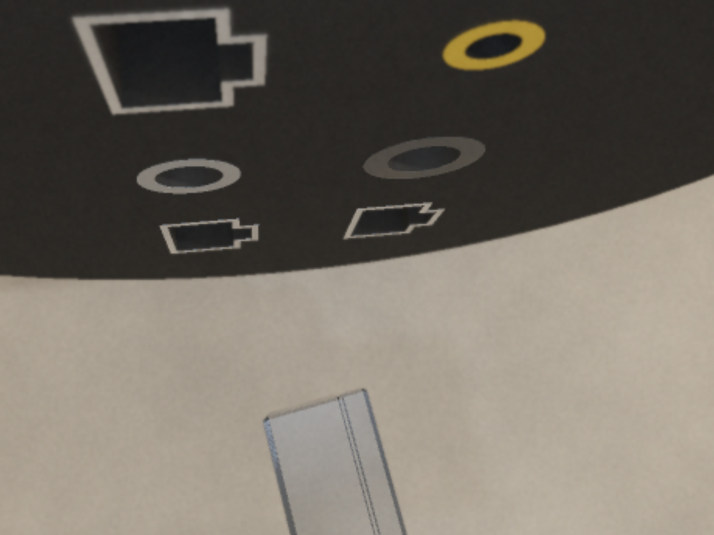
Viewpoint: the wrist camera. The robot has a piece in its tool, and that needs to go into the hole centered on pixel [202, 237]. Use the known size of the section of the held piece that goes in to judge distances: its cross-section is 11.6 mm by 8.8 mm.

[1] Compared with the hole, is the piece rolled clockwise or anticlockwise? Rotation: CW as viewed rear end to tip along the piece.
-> anticlockwise
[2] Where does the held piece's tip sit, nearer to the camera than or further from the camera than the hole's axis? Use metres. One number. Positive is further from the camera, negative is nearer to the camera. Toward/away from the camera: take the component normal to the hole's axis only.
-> -0.021
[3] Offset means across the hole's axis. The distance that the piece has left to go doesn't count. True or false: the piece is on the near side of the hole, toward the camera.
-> True
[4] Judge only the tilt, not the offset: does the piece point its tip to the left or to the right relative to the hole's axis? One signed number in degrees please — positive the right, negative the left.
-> -9
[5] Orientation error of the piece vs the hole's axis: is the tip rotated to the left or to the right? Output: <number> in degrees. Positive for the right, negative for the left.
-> -9
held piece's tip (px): (302, 404)
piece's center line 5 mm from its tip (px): (317, 465)
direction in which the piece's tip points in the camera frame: [-0.26, -0.93, 0.27]
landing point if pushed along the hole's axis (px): (279, 176)
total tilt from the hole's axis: 10 degrees
